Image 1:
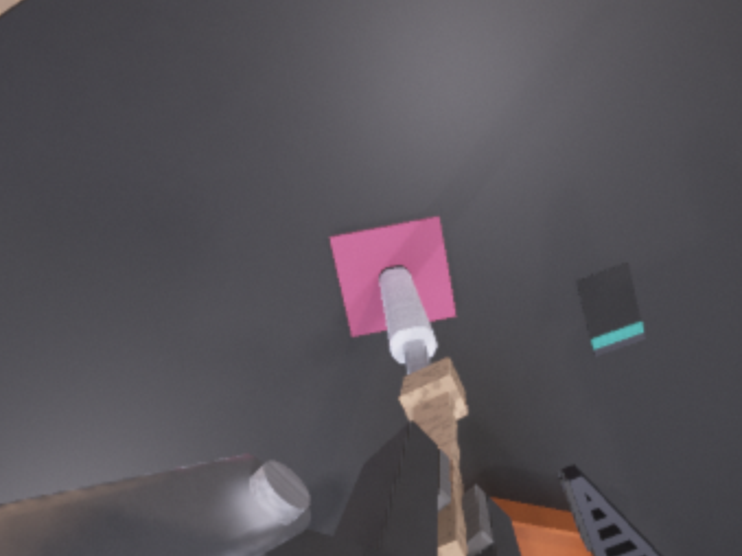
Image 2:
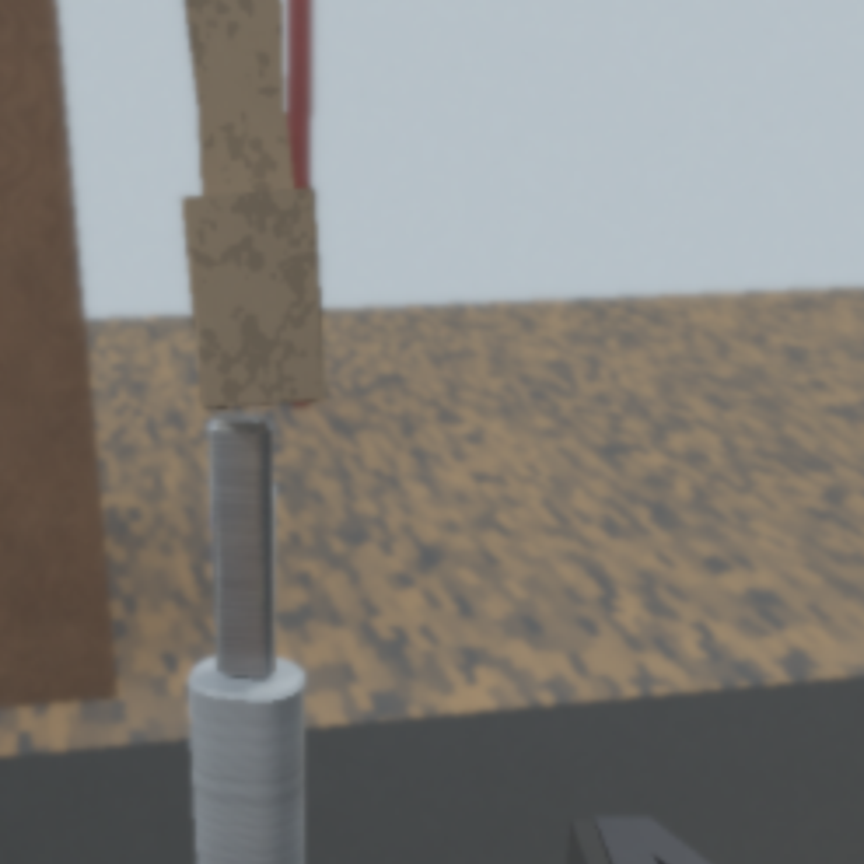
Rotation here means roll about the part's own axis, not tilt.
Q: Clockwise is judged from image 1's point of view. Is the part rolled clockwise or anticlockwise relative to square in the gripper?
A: clockwise
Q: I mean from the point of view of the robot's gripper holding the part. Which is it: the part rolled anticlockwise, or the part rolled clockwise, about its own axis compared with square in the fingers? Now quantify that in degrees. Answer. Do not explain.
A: 19 deg clockwise
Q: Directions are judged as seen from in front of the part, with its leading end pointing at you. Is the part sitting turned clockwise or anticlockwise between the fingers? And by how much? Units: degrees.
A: 19 deg anticlockwise
